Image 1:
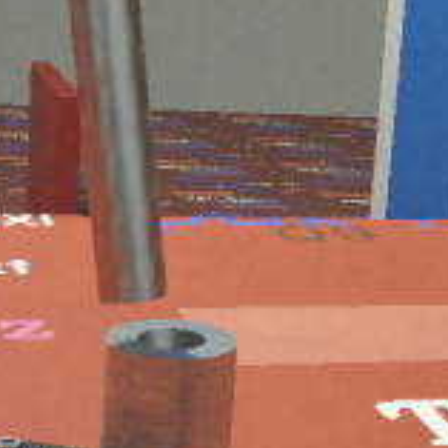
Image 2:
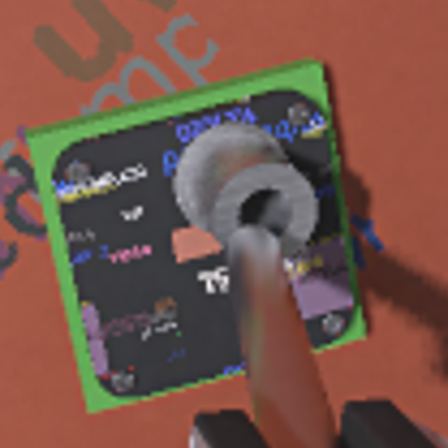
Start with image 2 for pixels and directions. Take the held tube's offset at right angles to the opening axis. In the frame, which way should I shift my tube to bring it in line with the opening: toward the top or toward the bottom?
top

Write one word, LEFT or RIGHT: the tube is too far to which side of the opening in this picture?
LEFT

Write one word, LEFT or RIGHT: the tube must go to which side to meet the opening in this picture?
RIGHT

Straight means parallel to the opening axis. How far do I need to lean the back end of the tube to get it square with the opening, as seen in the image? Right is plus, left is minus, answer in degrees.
10°

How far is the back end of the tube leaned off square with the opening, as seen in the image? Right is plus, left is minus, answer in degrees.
-10°
